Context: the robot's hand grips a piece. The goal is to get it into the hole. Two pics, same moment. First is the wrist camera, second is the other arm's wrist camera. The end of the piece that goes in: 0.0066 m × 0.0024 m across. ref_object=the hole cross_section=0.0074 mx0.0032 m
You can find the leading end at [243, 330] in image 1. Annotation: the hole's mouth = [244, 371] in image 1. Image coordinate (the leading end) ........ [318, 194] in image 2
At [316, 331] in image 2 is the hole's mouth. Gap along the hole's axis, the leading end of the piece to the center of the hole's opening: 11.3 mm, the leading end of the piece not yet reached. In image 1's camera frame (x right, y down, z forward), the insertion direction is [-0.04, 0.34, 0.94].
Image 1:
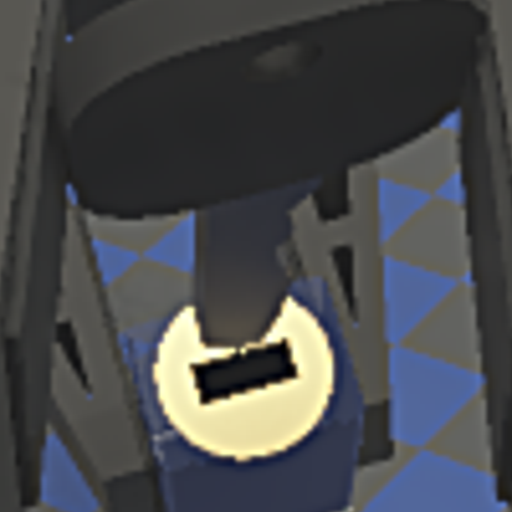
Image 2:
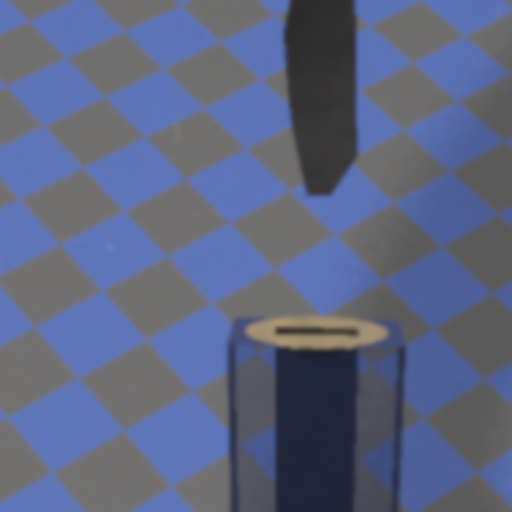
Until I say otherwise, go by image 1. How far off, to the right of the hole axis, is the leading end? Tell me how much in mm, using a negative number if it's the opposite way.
0
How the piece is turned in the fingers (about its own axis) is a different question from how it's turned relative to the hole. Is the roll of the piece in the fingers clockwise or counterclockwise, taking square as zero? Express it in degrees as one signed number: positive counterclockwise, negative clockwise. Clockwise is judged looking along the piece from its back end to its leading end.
16.6
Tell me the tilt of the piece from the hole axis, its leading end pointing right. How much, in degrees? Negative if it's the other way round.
-2.3
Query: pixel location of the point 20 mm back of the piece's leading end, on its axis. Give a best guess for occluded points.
[253, 229]
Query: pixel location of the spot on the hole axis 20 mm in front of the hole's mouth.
[241, 286]
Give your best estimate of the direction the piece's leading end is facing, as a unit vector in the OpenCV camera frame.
[-0.08, 0.35, 0.93]
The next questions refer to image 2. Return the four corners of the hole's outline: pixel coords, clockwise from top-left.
[275, 327], [358, 328], [359, 336], [274, 334]
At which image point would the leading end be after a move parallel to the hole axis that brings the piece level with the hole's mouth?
[316, 330]
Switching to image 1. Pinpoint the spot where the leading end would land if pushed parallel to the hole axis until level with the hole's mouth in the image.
[245, 376]
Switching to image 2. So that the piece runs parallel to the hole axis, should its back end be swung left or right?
Right
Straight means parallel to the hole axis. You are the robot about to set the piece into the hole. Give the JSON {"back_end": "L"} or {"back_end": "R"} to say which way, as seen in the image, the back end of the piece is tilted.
{"back_end": "L"}
